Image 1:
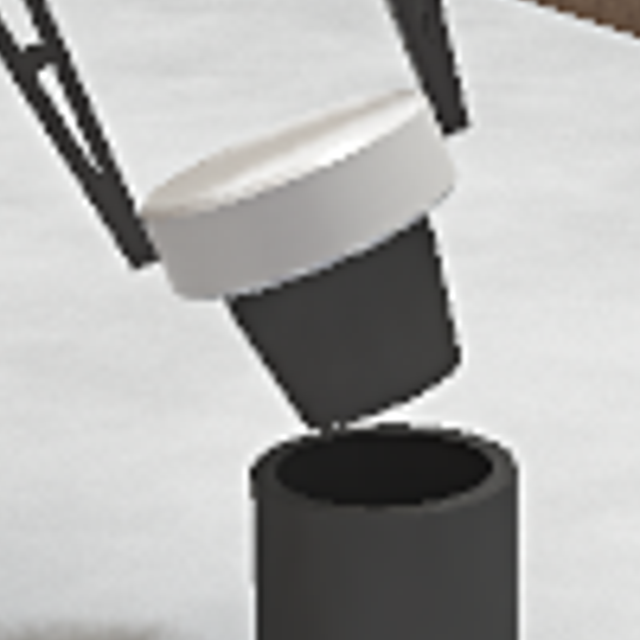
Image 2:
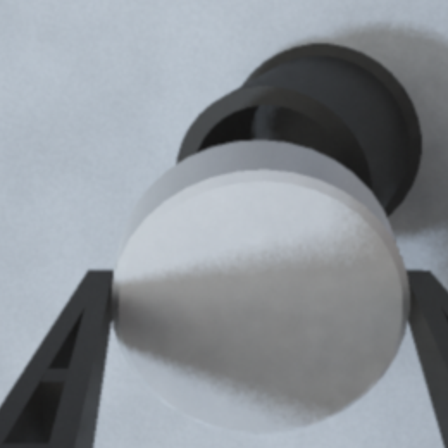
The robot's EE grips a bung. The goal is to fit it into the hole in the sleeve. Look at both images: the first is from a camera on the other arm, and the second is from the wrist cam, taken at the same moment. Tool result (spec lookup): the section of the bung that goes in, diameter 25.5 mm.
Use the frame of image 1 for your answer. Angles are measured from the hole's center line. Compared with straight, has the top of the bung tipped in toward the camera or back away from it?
It has tipped 4 degrees back away from the camera.

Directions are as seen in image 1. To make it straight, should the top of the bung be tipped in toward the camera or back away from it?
It should be tipped 4 degrees in toward the camera.

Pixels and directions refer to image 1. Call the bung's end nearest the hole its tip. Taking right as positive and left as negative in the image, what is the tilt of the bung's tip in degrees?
21°
